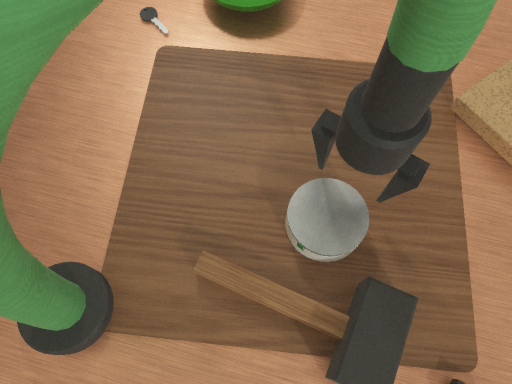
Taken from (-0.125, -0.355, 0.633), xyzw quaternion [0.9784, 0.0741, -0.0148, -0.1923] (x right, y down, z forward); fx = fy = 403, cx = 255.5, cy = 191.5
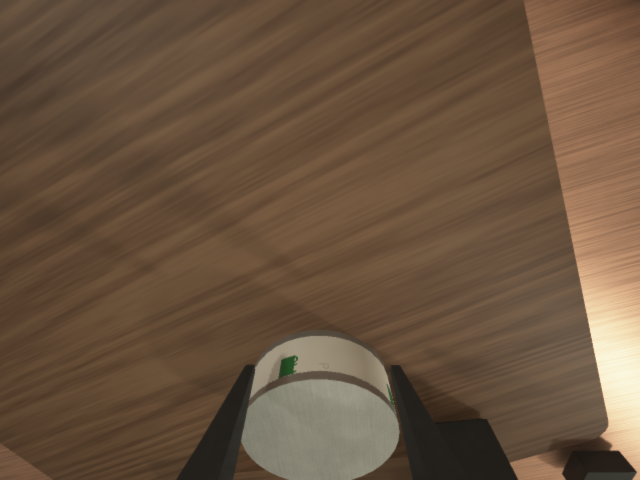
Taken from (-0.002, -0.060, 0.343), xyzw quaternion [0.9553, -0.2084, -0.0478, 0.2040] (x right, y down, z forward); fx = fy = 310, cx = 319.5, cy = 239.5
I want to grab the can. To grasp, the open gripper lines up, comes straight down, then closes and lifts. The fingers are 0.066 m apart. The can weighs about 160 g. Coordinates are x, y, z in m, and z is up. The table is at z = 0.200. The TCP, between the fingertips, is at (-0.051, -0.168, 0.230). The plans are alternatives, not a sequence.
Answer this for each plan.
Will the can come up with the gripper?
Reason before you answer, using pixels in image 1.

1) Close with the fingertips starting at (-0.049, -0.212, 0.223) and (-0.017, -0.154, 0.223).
Open fingertips: (347, 224) and (379, 179)
Their height above the table: 0.023 m
Way in: a finger hits the can at (350, 222).
Answer: No

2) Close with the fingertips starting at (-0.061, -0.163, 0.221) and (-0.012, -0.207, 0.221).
Open fingertips: (338, 181) and (381, 225)
Their height above the table: 0.021 m
Way in: clear.
The fingers overlap it by 0.014 m from their tips.
They only catch its edge, so the first finger pushes it aside.
Answer: No
